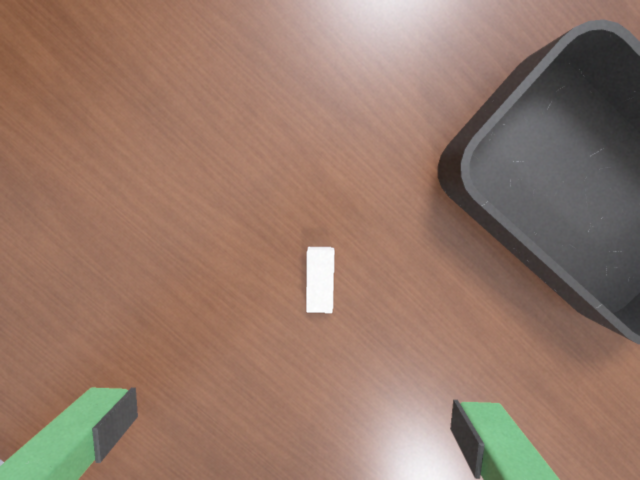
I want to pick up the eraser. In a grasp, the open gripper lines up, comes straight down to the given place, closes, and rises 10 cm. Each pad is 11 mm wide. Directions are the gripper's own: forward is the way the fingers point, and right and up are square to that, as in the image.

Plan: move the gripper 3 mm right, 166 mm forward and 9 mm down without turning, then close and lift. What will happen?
The fingers miss it, and close on air.

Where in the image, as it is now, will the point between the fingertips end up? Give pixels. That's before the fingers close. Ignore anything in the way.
(317, 282)

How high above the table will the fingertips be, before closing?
14 mm

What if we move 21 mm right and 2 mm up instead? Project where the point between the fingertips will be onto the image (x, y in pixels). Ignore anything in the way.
(357, 404)
